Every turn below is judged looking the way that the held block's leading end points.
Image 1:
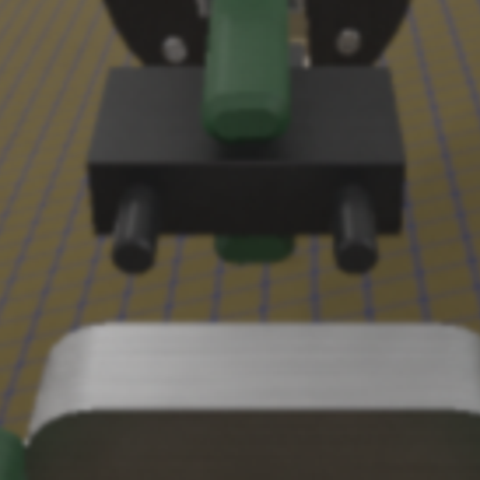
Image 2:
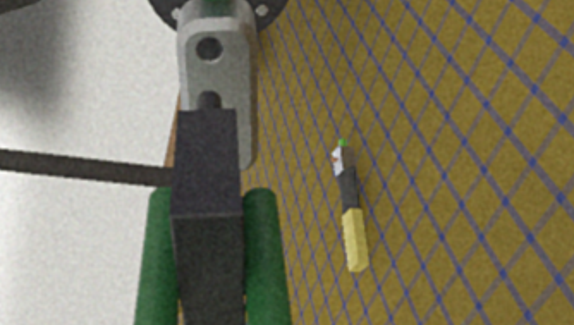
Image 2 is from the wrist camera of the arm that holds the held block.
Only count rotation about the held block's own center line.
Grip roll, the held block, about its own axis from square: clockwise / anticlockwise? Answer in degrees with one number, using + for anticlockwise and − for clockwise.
3
